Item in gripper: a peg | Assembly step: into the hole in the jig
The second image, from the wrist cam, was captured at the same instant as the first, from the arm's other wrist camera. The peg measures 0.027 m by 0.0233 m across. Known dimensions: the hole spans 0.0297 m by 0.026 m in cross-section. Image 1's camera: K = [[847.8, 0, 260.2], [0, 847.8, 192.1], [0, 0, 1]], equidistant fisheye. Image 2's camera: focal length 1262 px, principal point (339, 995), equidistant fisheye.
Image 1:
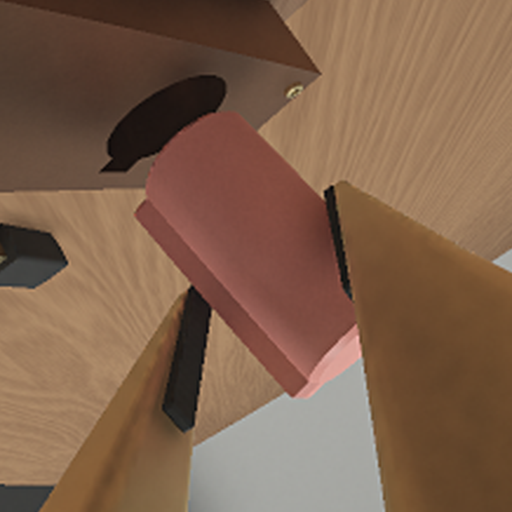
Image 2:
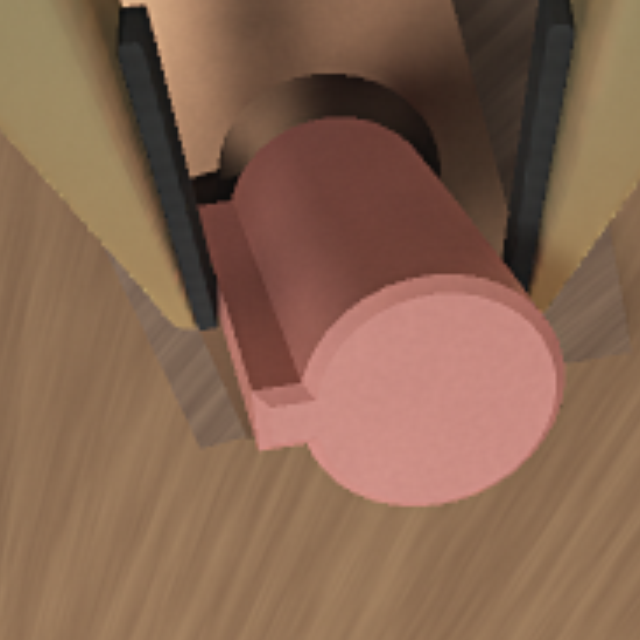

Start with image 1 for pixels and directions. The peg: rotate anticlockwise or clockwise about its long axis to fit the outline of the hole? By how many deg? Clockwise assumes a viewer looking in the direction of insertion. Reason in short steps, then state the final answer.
Across its tip, its midline runs from (148, 201) to (237, 106)
Matched to the hole, that would run from (156, 202) to (230, 104)
So it's rolled about 14° clockwise
Answer: Anticlockwise, 14°

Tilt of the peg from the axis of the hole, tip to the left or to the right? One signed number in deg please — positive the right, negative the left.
-10

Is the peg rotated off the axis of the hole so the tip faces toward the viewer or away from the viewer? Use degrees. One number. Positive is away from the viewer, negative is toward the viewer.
+6

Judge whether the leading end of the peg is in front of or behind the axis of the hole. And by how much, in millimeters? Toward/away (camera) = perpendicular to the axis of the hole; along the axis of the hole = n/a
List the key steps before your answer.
Image 1: tip at (192, 154), hole at (167, 119)
Image 2: tip at (331, 207), hole at (329, 171)
Let g be the gap along the axis, d the offset away from image 1's camera, and s the offset to the right in image 1
s ≈ 0.5 mm
In image 1 it looks 8.0 mm out along the axis: 0.92 g + 0.4 d = 8.0
In image 2 it looks 4.3 mm out along the axis: 0.4 g + 0.9 d + 0.18 s = 4.3
Solving: g = 8.3 mm, d = 1.0 mm
Answer: Behind, 1.0 mm
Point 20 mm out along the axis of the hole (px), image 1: (221, 206)
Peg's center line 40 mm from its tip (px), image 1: (336, 311)
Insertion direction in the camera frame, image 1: [-0.52, -0.81, 0.27]
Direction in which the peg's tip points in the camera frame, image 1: [-0.64, -0.68, 0.35]
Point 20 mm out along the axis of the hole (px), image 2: (330, 243)
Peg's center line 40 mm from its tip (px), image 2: (417, 363)
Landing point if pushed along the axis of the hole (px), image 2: (331, 180)
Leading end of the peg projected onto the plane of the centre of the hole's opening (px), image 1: (170, 120)
